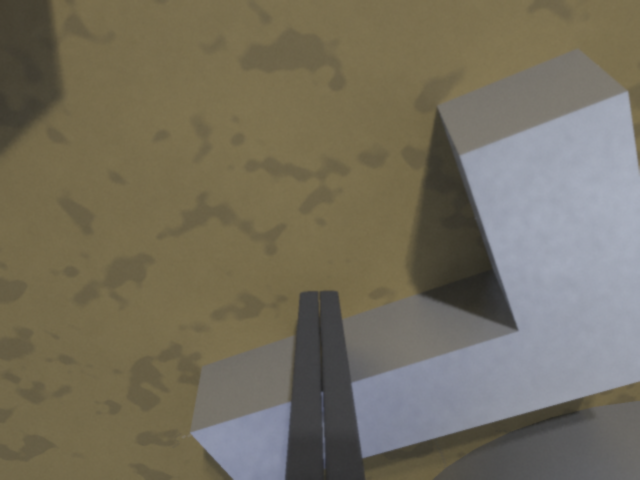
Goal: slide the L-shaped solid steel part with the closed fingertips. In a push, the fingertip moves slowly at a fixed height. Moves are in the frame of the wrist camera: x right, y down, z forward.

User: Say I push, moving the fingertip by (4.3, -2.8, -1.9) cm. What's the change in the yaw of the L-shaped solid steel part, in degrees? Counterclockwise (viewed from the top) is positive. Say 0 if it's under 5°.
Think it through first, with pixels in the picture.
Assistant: The push goes from (319, 313) to (587, 153).
In the picture, it goes mostly right.
The center of mass is at (447, 326). Projected to the push's height, it's at (444, 315).
The push's line passes above the center of mass.
Pushing right, above the center of mass, turns it clockwise.
Answer: -23
